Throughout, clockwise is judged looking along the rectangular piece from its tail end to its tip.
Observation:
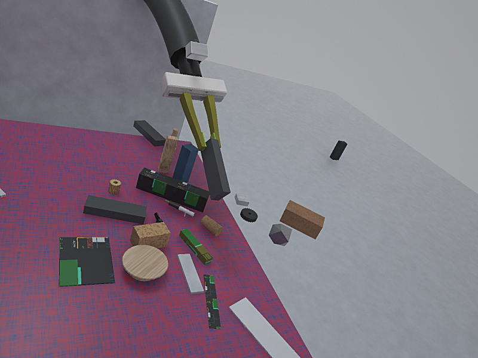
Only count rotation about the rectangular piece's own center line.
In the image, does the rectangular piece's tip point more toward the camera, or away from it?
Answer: toward
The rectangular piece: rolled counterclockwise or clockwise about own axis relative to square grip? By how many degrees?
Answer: 15 deg counterclockwise
